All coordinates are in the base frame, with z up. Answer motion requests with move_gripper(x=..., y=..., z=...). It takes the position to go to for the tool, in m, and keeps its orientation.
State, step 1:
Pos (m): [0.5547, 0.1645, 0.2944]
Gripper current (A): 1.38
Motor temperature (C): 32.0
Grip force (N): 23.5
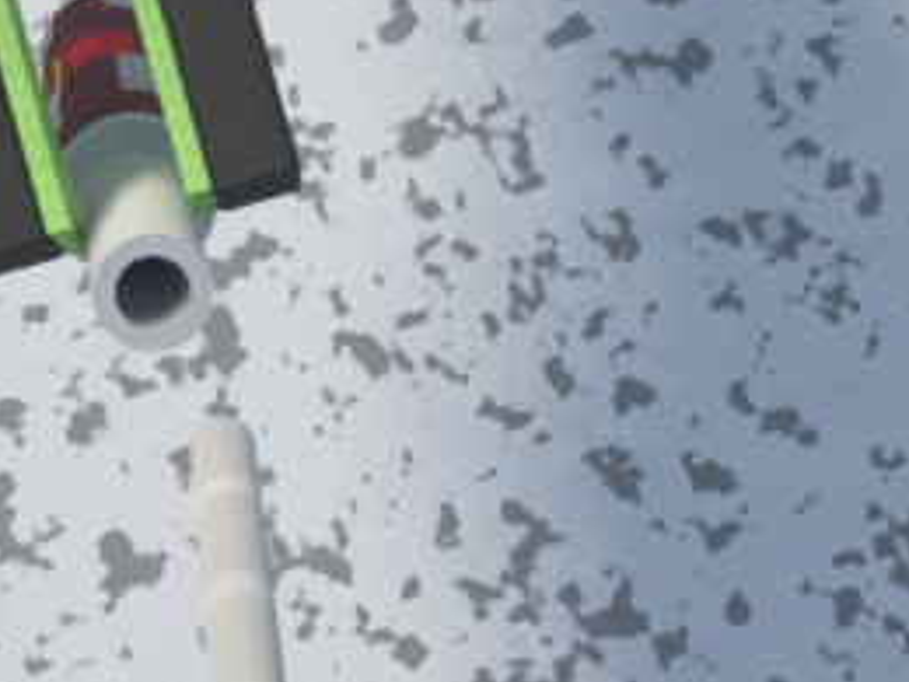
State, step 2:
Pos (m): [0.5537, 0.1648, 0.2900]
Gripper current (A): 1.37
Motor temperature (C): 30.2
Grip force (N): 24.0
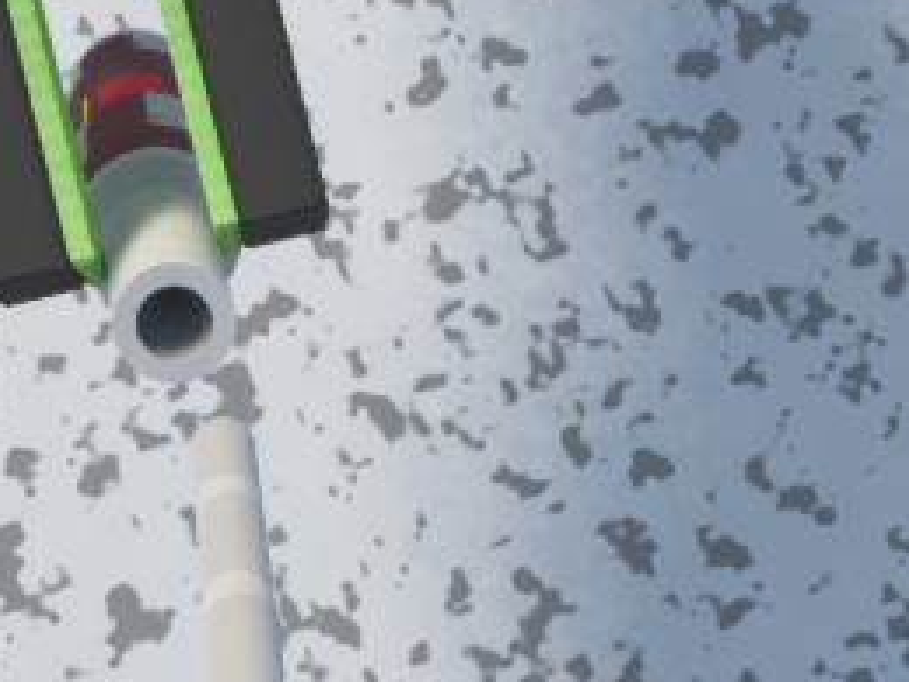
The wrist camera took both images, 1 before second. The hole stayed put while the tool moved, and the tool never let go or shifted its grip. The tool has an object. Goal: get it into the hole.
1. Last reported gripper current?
1.37 A
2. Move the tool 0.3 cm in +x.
move_gripper(x=0.5567, y=0.1648, z=0.2900)
